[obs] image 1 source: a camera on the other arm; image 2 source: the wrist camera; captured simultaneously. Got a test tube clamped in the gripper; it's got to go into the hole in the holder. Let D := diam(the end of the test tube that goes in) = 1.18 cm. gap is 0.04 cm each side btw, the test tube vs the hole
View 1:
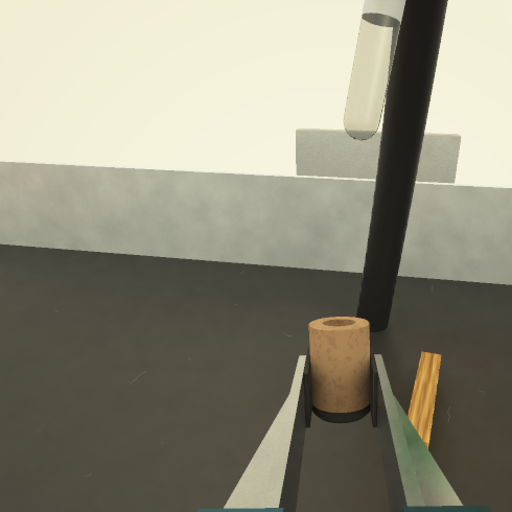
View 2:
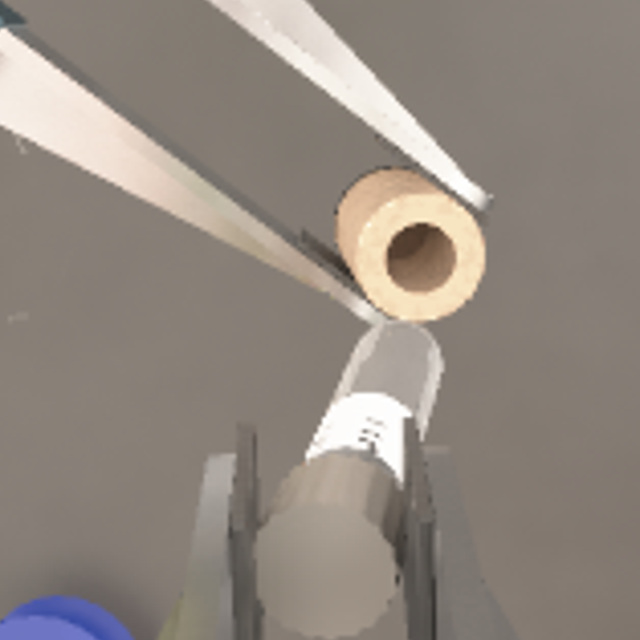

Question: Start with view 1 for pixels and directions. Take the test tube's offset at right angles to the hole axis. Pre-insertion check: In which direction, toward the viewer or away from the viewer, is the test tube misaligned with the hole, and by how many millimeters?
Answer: Toward the viewer, 9.8 mm
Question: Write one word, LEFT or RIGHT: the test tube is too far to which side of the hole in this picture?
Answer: RIGHT
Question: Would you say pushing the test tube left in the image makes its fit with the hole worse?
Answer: No
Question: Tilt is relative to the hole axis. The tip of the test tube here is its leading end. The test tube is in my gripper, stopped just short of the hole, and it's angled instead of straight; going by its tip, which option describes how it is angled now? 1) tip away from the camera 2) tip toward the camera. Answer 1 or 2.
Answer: 1
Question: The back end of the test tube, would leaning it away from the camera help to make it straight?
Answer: Yes
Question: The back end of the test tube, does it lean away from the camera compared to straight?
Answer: No
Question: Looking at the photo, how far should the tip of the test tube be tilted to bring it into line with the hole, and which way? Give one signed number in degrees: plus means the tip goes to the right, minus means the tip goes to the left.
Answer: 13°
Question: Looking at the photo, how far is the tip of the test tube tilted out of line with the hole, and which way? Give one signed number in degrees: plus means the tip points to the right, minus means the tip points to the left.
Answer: -13°
